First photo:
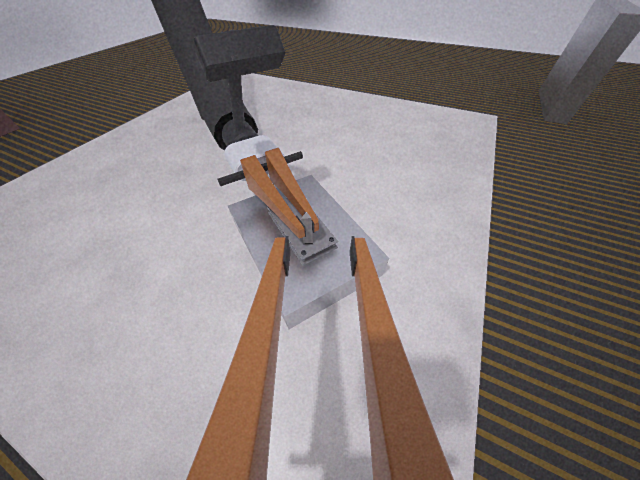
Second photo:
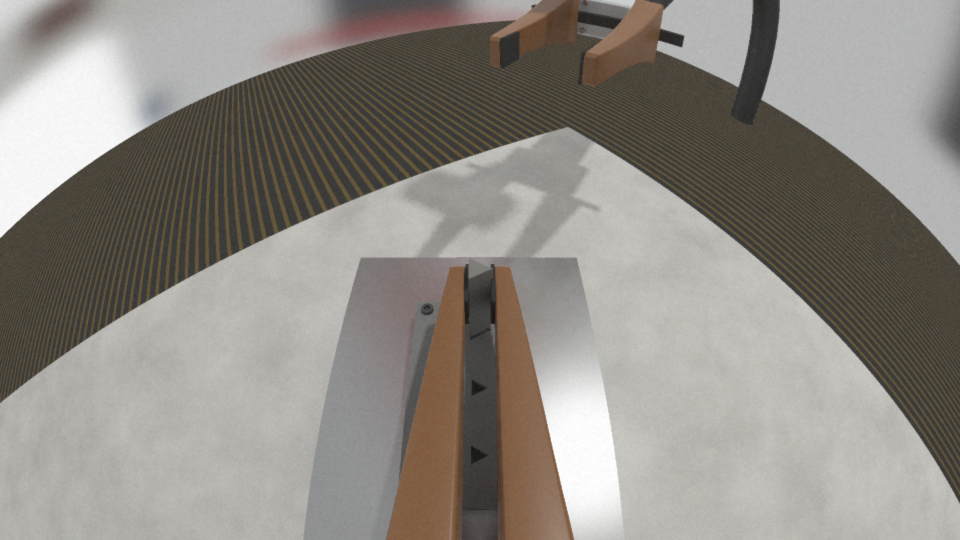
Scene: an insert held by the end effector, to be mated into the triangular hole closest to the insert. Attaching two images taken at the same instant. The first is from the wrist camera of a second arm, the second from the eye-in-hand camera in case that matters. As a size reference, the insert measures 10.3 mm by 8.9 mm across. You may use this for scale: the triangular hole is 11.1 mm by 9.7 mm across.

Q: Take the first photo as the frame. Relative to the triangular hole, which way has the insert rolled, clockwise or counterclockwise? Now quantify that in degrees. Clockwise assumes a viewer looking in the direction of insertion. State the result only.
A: 0°
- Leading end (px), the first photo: x=308, y=240
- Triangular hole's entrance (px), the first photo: x=308, y=241
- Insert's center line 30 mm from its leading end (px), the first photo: x=306, y=222
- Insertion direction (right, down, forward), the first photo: [0.01, 0.62, 0.78]
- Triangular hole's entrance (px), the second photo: x=477, y=329
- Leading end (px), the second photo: x=477, y=327
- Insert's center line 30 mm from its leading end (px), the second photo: x=476, y=284
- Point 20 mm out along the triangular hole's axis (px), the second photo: x=477, y=303
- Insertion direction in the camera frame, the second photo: [0.00, 0.67, 0.75]
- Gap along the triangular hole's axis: 2 mm
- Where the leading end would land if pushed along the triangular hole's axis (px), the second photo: x=477, y=329
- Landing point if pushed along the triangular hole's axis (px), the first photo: x=308, y=241

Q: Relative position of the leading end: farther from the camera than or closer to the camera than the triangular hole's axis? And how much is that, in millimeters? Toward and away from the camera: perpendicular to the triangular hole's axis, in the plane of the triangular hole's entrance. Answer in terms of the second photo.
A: 0 mm
